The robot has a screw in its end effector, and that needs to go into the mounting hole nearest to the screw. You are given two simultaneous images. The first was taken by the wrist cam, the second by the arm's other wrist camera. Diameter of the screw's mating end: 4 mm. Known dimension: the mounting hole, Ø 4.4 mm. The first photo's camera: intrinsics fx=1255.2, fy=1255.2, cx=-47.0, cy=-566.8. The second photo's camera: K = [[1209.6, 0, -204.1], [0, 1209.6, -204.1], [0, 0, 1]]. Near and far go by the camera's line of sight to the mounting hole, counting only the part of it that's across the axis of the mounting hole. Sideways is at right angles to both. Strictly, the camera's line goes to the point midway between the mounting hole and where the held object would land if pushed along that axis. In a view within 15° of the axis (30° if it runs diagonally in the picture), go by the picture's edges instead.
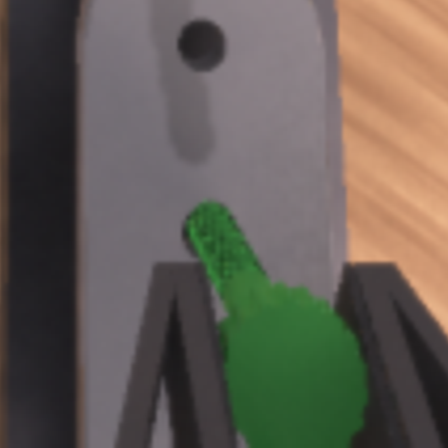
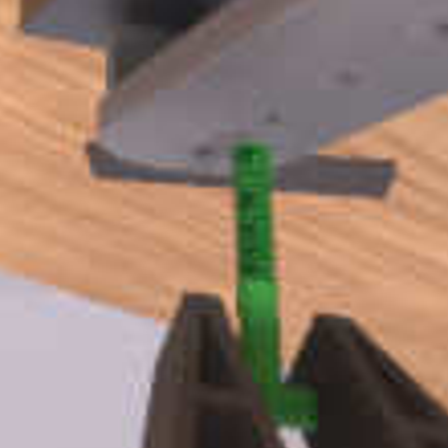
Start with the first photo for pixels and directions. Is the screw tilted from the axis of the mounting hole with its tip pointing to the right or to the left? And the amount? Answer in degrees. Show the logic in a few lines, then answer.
Tip at (211, 225)
20 mm back along its center line: (272, 341)
If it were straight, that would be at (269, 338)
The difference has a component of 1.4 px to the right
At about 14.7 px/mm, that's 1.4 / 14.7 = 0.1 mm
Its rear end leans asin(0.1 / 20) = 0° that way
So: 0°
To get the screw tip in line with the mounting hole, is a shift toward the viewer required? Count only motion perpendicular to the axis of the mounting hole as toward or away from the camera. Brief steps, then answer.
The first photo: tip at (211, 225), mounting hole at (207, 233)
The second photo: tip at (251, 146), mounting hole at (255, 119)
Let g be the gap along the axis, d the offset away from the first photo's camera, and s the offset to the right in the first photo
s ≈ 0.6 mm
In the first photo it looks -0.4 mm out along the axis: 0.37 g + 0.93 d - 0.01 s = -0.4
In the second photo it looks 2.8 mm out along the axis: 0.96 g - 0.29 d + 0.01 s = 2.8
Solving: g = 2.5 mm, d = -1.4 mm
So: No
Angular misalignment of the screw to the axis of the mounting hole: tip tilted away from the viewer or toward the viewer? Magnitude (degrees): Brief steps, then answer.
Tip at (211, 225)
20 mm back along its center line: (272, 341)
If it were straight, that would be at (269, 338)
The difference has a component of 4.2 px away from the viewer
At about 16.49 px/mm, that's 4.2 / 16.49 = 0.3 mm
Its rear end leans asin(0.3 / 20) = 1° that way, so its tip points toward the viewer
So: 1° toward
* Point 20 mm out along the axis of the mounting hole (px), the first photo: (263, 346)
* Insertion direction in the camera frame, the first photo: [0.00, 0.23, 0.97]
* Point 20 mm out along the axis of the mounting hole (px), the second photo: (266, 326)
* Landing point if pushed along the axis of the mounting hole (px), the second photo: (250, 122)
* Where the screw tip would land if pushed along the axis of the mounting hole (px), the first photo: (205, 214)
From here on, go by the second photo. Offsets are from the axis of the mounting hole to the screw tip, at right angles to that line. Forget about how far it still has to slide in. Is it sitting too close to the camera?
No
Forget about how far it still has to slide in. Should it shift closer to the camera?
Yes
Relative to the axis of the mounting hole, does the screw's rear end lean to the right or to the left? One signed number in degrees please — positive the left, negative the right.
0
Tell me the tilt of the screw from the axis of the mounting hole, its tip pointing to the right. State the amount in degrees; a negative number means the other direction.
0
